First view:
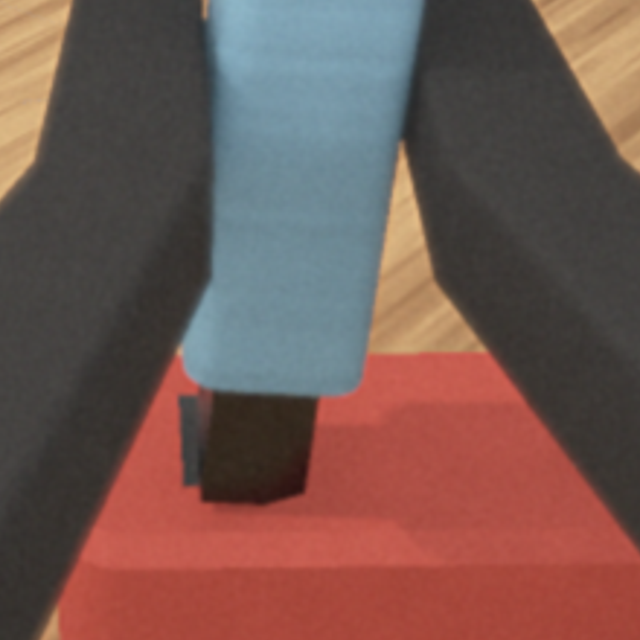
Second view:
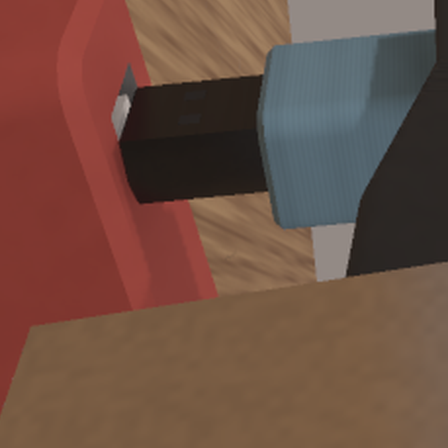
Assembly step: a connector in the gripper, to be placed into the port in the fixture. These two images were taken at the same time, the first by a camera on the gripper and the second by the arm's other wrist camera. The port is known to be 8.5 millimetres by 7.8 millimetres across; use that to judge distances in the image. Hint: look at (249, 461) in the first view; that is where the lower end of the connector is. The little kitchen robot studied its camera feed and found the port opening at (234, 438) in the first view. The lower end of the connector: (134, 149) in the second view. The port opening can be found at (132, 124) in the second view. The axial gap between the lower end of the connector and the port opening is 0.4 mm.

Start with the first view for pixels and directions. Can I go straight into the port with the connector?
Not yet. Tilt the connector's rear end 4 deg left, pivoting on its leading end. Shift the connector 1 mm left and 2 mm away from the camera. Then slide it straight in.

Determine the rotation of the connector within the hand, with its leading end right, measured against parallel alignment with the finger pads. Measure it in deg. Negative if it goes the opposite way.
-4
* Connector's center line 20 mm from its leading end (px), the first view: (279, 231)
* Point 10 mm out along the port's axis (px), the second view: (243, 106)
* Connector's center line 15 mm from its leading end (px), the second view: (306, 132)
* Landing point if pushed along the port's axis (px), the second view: (129, 150)
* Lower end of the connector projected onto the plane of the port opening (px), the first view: (249, 465)

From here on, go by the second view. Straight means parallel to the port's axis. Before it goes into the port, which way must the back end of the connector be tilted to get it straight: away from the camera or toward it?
The back end must be tilted 2° toward the camera.

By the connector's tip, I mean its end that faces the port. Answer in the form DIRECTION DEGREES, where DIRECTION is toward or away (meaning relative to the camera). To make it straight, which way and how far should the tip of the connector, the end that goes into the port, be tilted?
away 2

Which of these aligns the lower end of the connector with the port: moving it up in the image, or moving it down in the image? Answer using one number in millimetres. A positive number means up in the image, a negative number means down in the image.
2

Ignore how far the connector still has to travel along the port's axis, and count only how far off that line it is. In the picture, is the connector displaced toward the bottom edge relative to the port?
Yes
